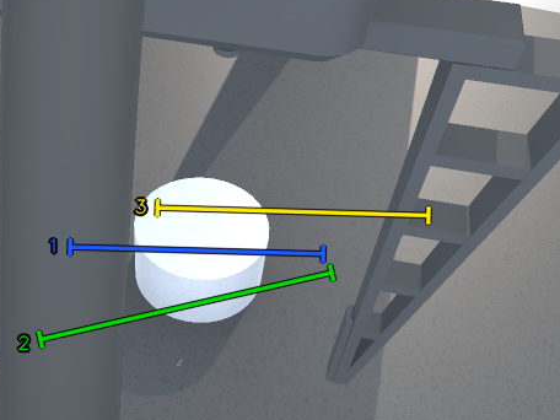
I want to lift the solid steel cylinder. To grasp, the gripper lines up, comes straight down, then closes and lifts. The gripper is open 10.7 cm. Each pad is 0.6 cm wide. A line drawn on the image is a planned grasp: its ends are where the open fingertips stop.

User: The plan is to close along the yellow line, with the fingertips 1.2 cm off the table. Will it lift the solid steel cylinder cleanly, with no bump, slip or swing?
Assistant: No.
